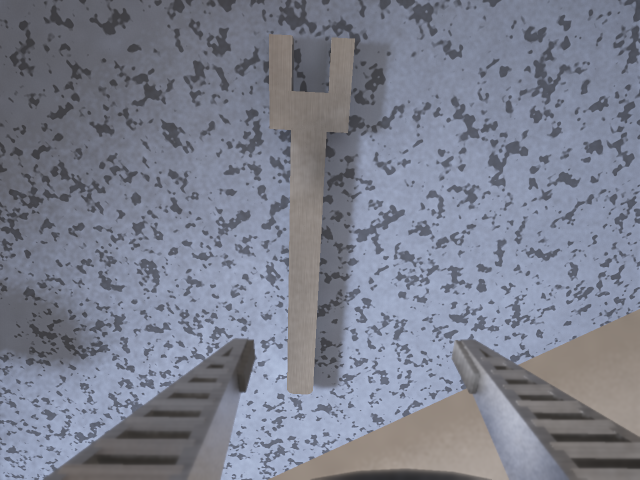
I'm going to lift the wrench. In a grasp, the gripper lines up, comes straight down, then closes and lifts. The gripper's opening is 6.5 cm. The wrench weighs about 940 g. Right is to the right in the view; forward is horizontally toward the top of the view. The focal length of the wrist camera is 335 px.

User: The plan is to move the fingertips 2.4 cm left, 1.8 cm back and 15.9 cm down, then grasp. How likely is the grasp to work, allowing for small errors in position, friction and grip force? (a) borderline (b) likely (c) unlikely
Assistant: b
